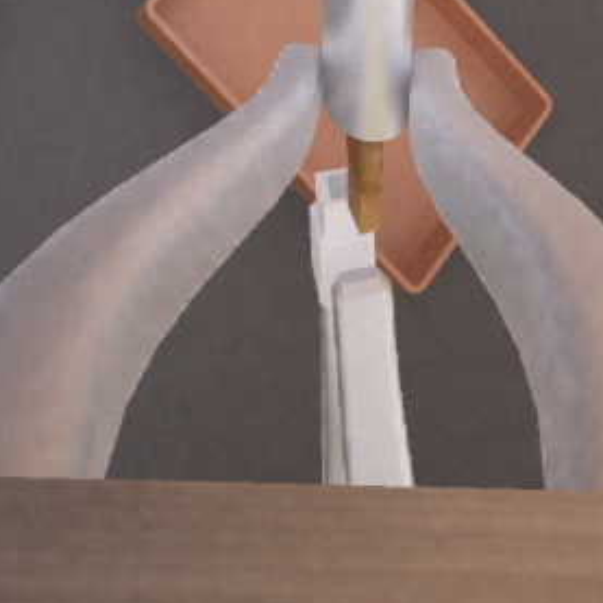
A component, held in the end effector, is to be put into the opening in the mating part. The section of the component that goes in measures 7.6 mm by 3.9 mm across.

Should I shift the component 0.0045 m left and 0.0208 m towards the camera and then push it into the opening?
No. That move goes the wrong way. Swing the component's tail end 2 degrees left and 9 degrees away from the camera, pivoting on its leading end. Roll it 7 degrees clockwise, as seen from its tail end. Move the component 0.0045 m left and 0.0208 m away from the camera. Then push it straight in.
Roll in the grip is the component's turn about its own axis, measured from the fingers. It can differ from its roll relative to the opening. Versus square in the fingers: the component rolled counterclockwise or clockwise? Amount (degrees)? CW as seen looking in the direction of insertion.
21 degrees counterclockwise
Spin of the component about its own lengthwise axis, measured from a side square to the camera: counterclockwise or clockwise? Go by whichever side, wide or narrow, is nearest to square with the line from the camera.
counterclockwise
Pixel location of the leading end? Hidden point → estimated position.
[363, 218]
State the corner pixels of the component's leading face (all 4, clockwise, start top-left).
[347, 206], [366, 201], [379, 230], [359, 236]
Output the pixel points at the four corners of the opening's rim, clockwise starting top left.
[324, 175], [347, 172], [354, 195], [331, 199]
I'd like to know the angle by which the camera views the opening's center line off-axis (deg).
56
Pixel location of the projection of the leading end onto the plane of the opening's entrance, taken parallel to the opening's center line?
[364, 248]
